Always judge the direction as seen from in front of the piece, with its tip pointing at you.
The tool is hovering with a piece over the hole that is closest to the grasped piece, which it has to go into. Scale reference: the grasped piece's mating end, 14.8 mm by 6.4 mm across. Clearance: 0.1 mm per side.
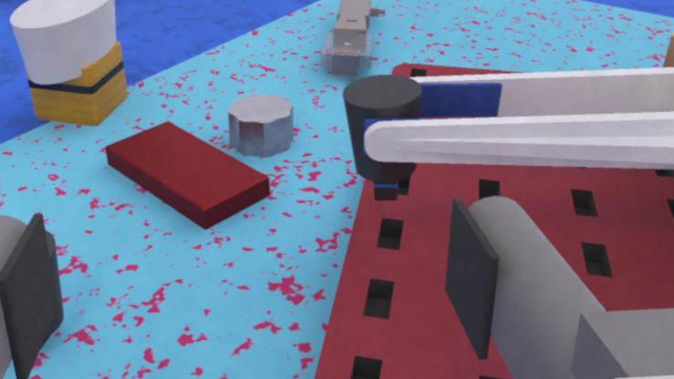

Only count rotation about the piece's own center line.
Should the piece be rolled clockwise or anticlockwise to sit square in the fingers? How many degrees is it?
8.5° clockwise

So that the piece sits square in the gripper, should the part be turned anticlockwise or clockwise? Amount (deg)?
8.5° clockwise
